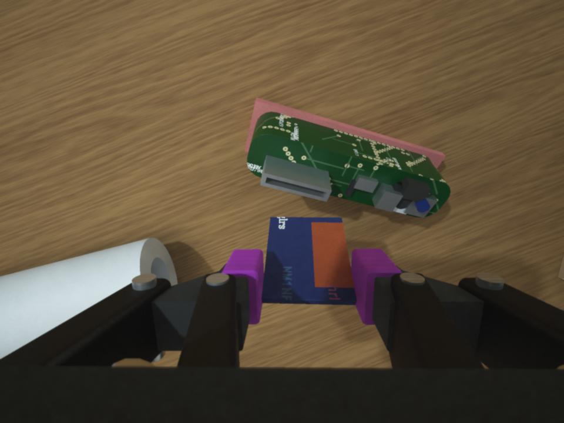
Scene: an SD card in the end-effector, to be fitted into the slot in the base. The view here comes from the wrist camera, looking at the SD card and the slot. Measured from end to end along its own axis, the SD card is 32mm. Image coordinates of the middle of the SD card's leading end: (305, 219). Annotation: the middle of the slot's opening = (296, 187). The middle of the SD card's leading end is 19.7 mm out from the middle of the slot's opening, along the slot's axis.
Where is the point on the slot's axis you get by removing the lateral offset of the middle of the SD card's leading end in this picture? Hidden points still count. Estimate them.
(296, 221)

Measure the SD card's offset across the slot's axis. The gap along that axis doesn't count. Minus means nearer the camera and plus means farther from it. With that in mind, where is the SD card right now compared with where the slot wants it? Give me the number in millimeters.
-0.8 mm

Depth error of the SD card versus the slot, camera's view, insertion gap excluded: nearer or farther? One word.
nearer

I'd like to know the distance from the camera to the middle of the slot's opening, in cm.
11.4 cm

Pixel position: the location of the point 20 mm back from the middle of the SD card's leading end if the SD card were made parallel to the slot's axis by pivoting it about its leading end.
(307, 265)

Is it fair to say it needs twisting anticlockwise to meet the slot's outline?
No

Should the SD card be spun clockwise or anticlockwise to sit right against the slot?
clockwise

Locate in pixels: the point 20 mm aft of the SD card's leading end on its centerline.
(307, 265)

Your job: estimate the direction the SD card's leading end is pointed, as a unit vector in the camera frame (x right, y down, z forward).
[0.04, -0.64, 0.77]

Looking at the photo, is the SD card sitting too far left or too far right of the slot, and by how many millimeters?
Too far right, 3.3 mm

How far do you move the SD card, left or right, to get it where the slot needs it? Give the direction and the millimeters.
3.3 mm left
